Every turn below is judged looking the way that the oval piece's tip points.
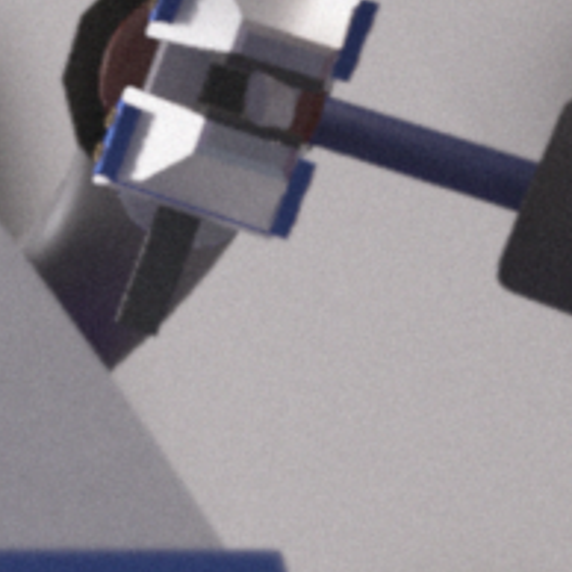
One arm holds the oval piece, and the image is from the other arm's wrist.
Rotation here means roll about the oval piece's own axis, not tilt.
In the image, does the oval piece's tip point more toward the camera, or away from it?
toward
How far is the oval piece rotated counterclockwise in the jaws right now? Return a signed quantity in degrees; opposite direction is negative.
-19
